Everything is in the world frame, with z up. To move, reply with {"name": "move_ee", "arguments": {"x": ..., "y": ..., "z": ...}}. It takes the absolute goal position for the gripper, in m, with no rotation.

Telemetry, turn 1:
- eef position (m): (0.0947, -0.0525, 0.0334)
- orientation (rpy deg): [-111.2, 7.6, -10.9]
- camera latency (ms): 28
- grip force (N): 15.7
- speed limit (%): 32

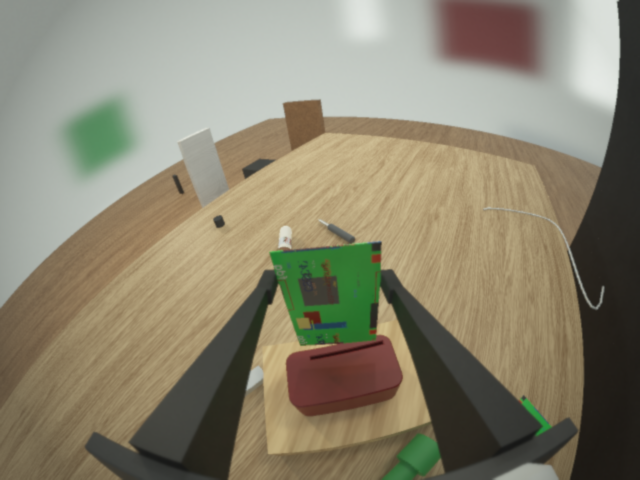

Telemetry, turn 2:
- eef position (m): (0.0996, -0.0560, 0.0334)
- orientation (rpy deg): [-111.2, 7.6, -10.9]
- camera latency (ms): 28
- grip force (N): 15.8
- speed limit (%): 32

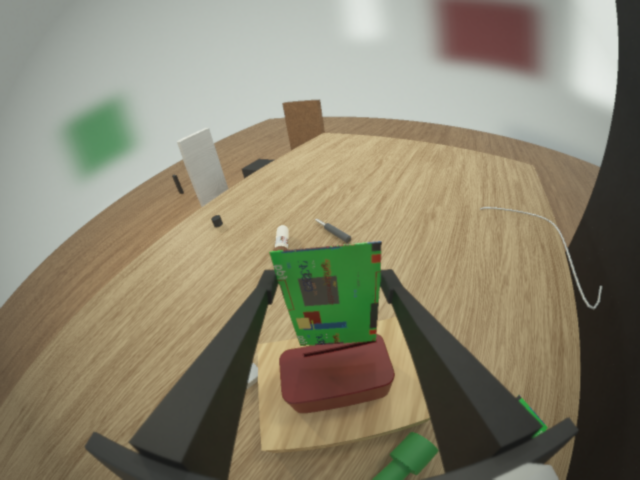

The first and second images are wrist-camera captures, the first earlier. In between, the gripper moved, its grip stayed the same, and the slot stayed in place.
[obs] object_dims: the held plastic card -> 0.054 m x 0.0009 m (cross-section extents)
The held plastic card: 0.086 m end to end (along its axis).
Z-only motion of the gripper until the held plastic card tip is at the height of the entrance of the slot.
{"name": "move_ee", "arguments": {"x": 0.0996, "y": -0.0560, "z": 0.0207}}

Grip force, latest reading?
15.8 N

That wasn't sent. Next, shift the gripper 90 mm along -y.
{"name": "move_ee", "arguments": {"x": 0.0996, "y": -0.1460, "z": 0.0334}}
